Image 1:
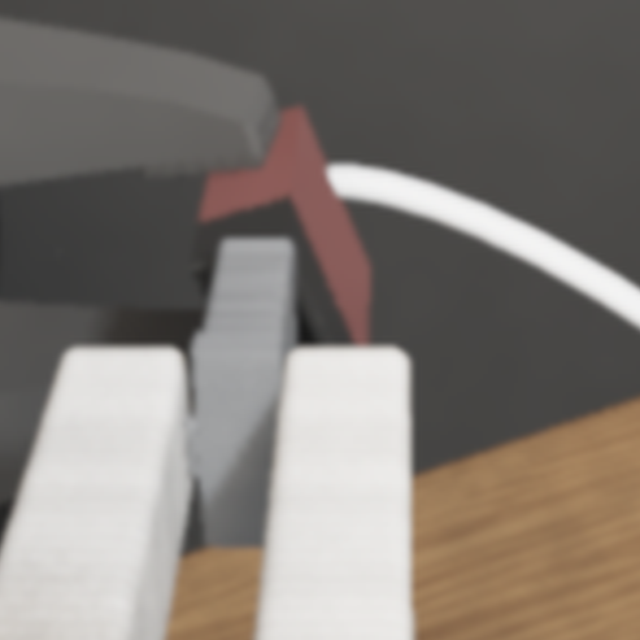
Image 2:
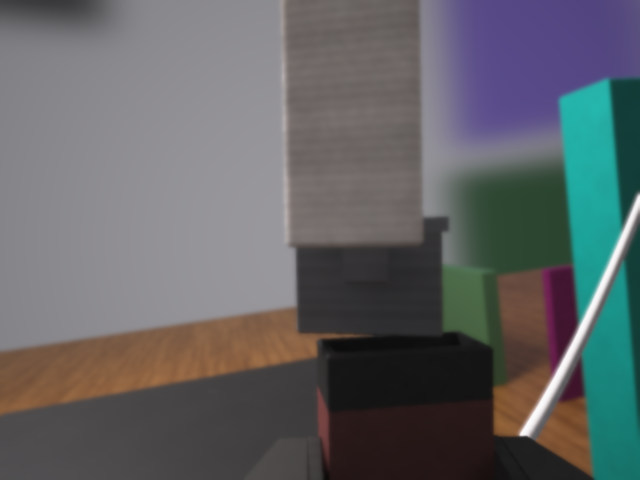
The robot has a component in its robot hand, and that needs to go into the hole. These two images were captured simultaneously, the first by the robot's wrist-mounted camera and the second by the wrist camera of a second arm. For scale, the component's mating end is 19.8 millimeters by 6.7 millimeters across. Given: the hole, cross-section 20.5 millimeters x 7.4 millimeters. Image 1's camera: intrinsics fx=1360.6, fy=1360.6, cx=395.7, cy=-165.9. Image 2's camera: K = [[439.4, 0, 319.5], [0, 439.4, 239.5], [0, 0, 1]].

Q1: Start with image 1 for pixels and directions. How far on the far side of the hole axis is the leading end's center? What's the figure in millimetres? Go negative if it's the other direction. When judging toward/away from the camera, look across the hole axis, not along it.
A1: -4.1

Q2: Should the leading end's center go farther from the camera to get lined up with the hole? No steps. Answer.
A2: yes

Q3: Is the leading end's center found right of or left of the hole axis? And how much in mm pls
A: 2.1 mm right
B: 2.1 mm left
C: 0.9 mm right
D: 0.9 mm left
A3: B

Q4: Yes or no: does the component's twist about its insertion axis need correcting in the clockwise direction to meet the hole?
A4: No

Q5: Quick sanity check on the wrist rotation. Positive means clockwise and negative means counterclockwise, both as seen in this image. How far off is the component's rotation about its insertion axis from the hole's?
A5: 19.0°
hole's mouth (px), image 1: (279, 346)
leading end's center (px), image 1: (260, 324)
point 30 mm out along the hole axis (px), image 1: (247, 618)
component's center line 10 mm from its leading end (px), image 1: (248, 402)
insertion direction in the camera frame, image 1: [0.00, -0.35, 0.94]
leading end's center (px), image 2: (369, 329)
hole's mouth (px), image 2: (400, 341)
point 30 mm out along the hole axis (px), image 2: (397, 131)
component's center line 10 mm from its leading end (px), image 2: (368, 259)
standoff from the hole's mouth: 2.0 mm
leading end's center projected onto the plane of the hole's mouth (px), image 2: (369, 343)
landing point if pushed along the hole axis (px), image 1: (262, 310)
